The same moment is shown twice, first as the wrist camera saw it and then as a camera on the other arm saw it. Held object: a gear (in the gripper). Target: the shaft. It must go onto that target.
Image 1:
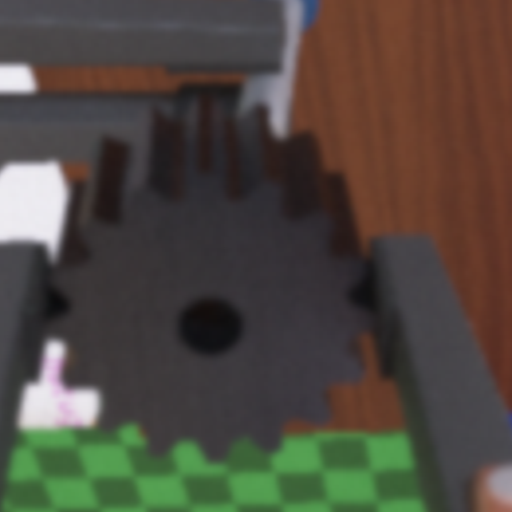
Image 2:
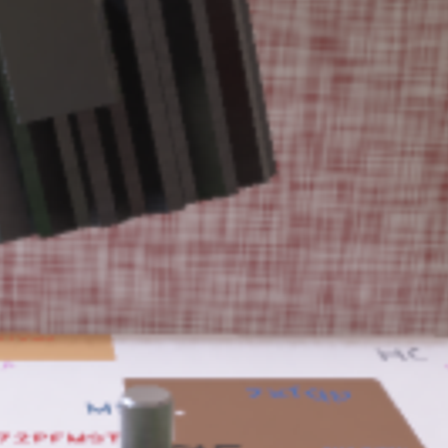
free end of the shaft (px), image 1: [259, 137]
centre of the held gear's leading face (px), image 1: [209, 233]
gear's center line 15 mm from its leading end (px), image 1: [209, 289]
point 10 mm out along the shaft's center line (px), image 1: [251, 179]
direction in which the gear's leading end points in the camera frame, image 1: [-0.02, -0.46, 0.89]
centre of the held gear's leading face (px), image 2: [122, 206]
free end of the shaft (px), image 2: [146, 394]
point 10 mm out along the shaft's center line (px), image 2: [146, 321]
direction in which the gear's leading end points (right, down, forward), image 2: [0.21, 0.93, 0.31]
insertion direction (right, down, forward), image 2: [0.00, 0.89, 0.46]
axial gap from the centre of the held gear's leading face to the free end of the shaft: 2.55 cm
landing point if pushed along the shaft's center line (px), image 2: [124, 405]
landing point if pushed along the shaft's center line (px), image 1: [232, 120]
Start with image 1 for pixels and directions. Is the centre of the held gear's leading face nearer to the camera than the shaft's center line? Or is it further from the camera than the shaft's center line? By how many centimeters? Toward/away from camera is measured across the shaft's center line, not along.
0.20 cm nearer
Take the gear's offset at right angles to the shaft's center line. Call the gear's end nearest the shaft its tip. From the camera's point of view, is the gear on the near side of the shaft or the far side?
The near side.
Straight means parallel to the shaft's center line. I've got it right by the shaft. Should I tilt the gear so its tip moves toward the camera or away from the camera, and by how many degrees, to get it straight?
Tip toward the camera, 13°
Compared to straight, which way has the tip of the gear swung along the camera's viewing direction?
Away from the camera
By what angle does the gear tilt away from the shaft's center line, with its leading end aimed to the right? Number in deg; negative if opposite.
-5
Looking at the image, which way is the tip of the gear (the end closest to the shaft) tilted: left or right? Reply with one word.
left
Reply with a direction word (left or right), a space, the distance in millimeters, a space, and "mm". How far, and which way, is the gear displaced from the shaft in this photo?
left 4.1 mm
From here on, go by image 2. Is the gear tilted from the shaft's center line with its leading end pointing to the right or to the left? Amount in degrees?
12 degrees right
